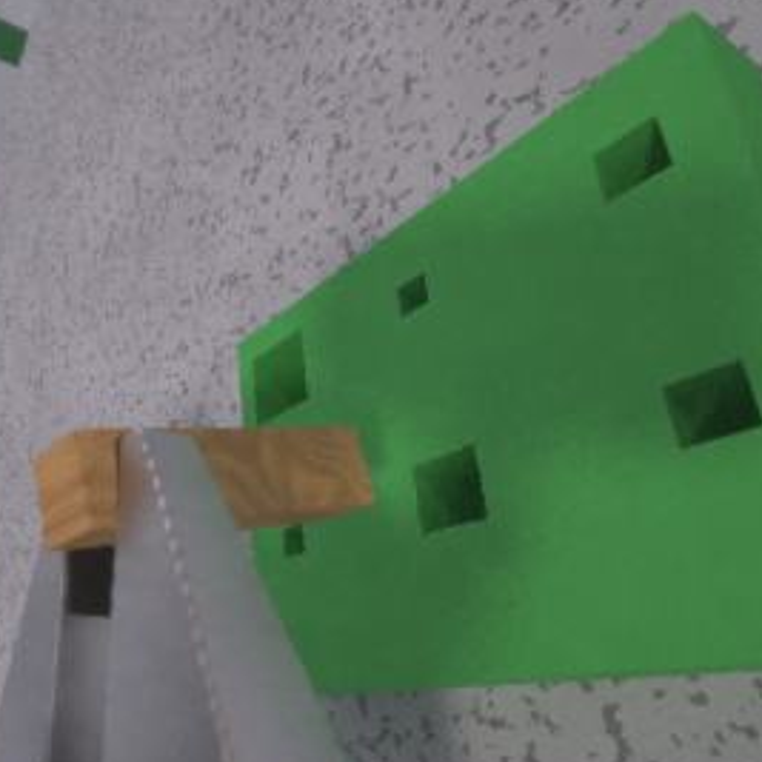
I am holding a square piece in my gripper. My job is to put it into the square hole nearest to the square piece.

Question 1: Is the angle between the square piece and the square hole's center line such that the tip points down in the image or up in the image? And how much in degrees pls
up, 10.0 degrees
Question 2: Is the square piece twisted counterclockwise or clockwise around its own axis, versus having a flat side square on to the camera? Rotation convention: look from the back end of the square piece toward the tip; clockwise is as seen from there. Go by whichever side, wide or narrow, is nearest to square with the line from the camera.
counterclockwise
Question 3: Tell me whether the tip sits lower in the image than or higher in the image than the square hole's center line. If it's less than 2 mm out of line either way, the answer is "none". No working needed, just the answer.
none
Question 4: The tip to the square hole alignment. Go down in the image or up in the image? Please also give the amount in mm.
up, 1 mm
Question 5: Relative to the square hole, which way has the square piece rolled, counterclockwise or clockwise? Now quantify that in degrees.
0.0 degrees
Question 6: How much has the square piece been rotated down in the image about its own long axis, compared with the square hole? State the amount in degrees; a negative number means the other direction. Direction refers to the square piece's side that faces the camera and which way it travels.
0.0
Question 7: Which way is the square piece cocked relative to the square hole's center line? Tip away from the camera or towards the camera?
away
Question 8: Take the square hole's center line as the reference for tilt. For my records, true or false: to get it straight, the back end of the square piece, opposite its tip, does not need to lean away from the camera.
False
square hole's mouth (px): [446, 490]
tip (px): [336, 475]
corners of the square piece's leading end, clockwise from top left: [299, 451], [355, 426], [376, 502], [318, 522]
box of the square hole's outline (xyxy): [411, 443, 487, 535]
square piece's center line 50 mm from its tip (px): [76, 491]
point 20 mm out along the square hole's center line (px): [369, 474]
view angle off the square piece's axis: 41.1 degrees
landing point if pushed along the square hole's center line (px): [448, 498]
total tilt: 12.2 degrees
